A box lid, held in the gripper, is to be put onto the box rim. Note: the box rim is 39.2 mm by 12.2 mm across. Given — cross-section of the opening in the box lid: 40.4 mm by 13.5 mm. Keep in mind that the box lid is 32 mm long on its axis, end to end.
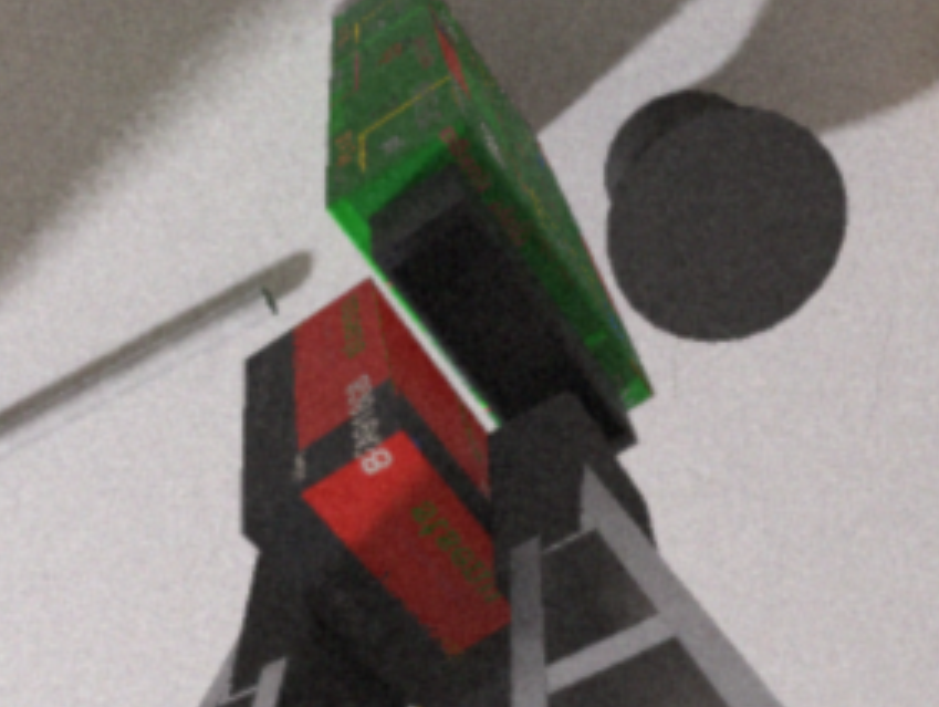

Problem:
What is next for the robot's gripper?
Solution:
Tilt the box lid's back end 4° left and 2° away from the camera, pivoting on its leading end. Shift the box lid 12 mm right and 6 mm towards the camera. Then push it straight on.

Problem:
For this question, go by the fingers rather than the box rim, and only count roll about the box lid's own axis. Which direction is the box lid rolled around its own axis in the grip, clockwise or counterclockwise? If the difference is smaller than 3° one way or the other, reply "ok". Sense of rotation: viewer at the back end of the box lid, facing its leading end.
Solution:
ok

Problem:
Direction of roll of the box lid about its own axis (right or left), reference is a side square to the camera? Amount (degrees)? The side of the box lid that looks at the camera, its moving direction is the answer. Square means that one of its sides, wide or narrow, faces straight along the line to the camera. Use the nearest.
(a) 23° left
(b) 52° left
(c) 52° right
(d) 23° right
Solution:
a
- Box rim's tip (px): x=513, y=356
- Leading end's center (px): x=420, y=458
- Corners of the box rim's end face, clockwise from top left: x=370, y=258, x=464, y=197, x=640, y=442, x=555, y=492
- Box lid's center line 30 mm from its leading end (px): x=460, y=632
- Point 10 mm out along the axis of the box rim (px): x=526, y=402
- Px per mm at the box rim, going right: 8.7
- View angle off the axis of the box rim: 31°
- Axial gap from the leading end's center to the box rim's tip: 9 mm
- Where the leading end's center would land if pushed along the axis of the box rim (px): x=415, y=416
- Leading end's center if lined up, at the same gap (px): x=524, y=395
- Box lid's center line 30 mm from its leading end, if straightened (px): x=441, y=644
